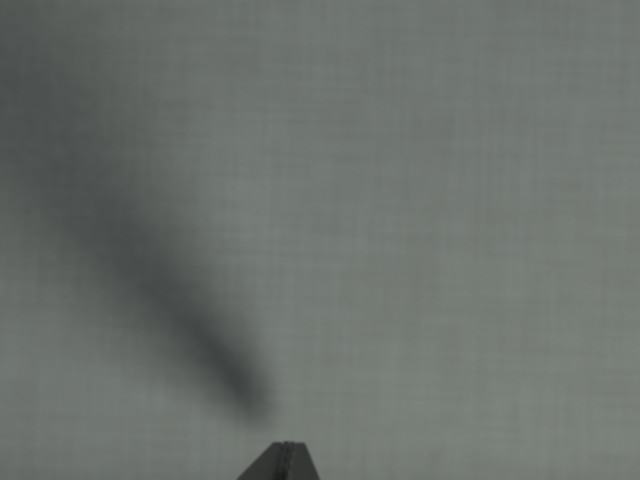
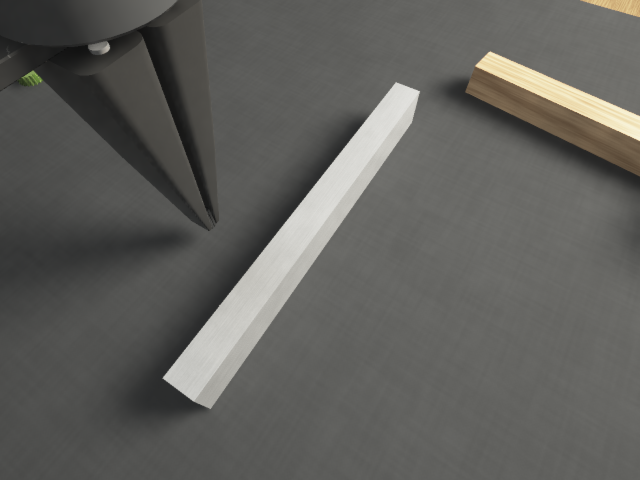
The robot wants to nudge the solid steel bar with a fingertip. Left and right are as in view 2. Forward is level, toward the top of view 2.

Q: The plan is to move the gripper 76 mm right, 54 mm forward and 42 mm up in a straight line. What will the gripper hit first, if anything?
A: Nothing
